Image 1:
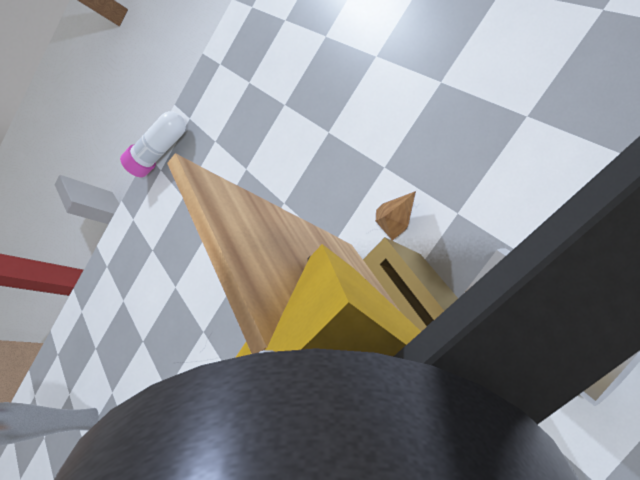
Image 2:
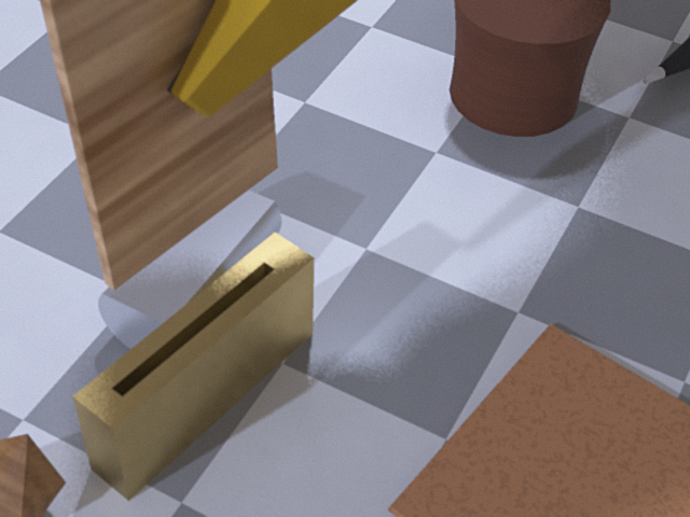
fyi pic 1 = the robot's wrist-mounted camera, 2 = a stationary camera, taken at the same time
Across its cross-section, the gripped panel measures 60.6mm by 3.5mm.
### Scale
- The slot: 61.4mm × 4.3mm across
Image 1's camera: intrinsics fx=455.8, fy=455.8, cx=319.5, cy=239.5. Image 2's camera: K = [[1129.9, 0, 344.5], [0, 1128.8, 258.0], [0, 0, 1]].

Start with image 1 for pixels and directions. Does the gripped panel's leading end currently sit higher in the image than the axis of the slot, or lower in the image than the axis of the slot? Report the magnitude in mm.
0.9 mm lower

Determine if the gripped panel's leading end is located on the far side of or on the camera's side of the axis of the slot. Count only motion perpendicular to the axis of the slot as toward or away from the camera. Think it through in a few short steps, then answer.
Image 1: leading end at (390, 305), slot at (421, 311)
Image 2: leading end at (196, 223), slot at (197, 325)
Let g be the gap along the axis, d the offset away from image 1's camera, and s the offset downward in image 1
s ≈ 0.9 mm
In image 1 it looks 10.9 mm out along the axis: 0.46 g + 0.89 d = 10.9
In image 2 it looks 27.0 mm out along the axis: 0.63 g - 0.76 d - 0.18 s = 27.0
Solving: g = 35.7 mm, d = -6.2 mm
Final answer: camera's side

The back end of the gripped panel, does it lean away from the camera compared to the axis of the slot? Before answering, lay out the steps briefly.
If it were straight, the gripped panel would be seen about 31° from end-on
It's seen about 29° from end-on
Its back end leans 31 - 29 = 2° towards the camera, so its leading end points away from the camera
Final answer: no
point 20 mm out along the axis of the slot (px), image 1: (397, 304)
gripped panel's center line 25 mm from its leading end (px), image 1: (353, 292)
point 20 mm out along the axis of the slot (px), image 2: (192, 279)
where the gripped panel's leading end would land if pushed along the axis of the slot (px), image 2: (203, 309)
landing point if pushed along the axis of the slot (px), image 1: (433, 317)

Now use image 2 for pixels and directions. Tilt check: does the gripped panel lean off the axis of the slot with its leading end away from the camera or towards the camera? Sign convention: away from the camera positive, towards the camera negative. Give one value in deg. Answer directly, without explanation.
-3

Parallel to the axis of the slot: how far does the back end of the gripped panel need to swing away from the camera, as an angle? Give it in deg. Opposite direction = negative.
-3

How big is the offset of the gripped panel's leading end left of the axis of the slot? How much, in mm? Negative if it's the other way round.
-2.4

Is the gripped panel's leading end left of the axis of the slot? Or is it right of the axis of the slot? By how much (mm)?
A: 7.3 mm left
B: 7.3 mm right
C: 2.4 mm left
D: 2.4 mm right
D
